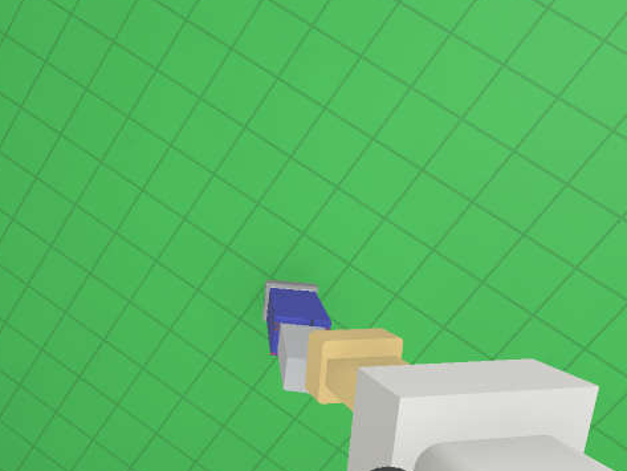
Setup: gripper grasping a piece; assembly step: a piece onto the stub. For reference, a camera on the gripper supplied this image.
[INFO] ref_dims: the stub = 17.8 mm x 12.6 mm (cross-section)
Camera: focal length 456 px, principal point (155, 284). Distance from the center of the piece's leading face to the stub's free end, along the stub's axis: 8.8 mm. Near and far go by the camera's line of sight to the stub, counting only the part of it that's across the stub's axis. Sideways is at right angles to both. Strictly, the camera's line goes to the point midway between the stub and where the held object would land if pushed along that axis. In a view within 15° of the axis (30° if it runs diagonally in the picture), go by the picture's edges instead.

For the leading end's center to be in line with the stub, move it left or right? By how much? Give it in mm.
left, 11.8 mm
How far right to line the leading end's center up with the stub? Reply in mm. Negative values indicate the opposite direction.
-11.8
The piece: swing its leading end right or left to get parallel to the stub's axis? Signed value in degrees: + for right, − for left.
17
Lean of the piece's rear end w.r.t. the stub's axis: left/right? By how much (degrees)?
right, 17 degrees
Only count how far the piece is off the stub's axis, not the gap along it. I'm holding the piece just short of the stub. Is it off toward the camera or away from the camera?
It's off toward the camera.
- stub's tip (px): (311, 376)
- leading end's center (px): (344, 359)
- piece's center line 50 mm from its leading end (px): (465, 447)
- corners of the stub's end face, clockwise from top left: (287, 357), (341, 363), (336, 396), (283, 390)
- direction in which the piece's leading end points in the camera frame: [-0.12, -0.22, 0.97]
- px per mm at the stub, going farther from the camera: 2.7
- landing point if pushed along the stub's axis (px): (339, 348)
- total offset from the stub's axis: 13.7 mm
